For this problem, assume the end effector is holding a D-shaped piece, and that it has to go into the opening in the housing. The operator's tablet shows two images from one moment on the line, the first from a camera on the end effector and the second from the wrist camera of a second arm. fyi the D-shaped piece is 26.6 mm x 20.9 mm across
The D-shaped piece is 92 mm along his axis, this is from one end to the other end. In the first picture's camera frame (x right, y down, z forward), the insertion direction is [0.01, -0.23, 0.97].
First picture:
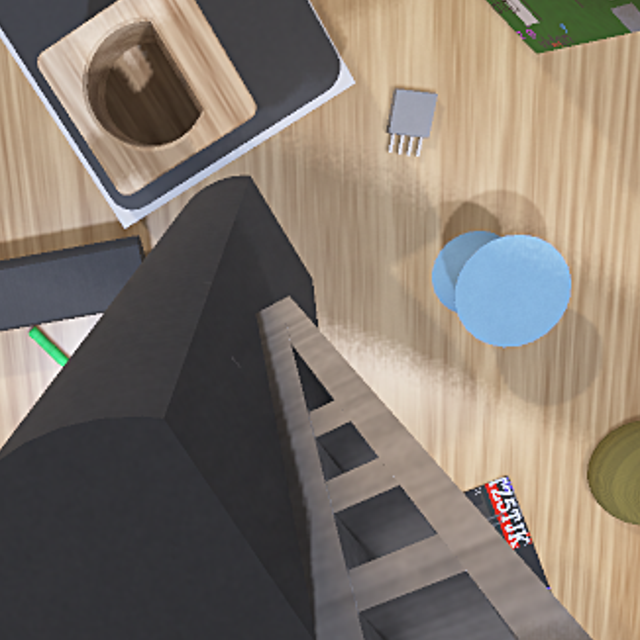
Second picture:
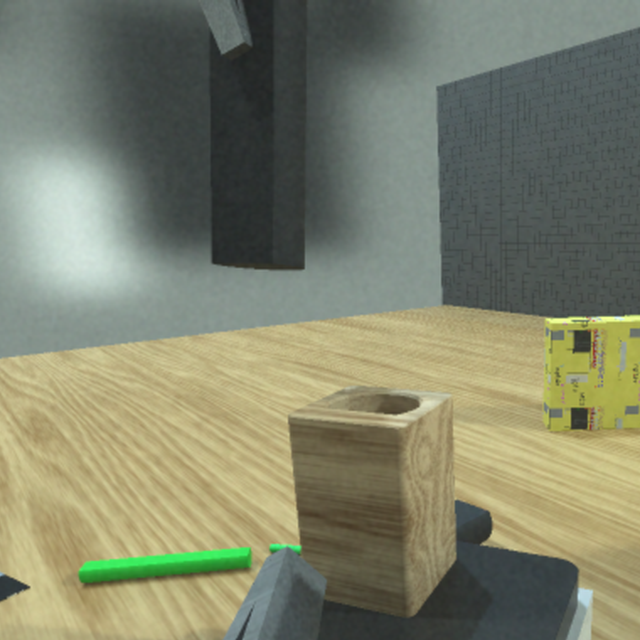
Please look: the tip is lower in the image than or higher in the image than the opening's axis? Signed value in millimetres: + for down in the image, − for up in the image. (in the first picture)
30.7
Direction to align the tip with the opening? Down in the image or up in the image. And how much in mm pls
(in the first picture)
30.7 mm up
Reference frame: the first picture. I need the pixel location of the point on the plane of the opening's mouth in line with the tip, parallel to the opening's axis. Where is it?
(231,222)
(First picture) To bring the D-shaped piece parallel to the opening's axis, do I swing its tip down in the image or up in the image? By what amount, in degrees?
5° down
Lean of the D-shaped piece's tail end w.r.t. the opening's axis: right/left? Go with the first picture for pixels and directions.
Left
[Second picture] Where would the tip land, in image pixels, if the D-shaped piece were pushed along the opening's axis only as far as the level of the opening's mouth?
(272,394)
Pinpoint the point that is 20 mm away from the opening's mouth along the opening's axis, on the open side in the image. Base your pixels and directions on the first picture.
(142,79)
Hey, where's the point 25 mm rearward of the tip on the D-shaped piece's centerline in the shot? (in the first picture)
(235,289)
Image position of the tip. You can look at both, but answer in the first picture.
(245,249)
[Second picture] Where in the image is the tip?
(258,266)
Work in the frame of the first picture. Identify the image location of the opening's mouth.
(147,85)
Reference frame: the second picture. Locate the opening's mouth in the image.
(373,403)
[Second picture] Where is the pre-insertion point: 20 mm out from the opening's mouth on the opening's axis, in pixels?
(370,336)
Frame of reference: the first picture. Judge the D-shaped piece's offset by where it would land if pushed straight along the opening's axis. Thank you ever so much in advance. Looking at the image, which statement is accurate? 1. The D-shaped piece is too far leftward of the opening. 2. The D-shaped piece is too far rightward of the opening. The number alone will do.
2
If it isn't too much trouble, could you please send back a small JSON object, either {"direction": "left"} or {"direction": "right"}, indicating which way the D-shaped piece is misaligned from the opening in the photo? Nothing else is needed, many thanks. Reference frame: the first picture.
{"direction": "right"}
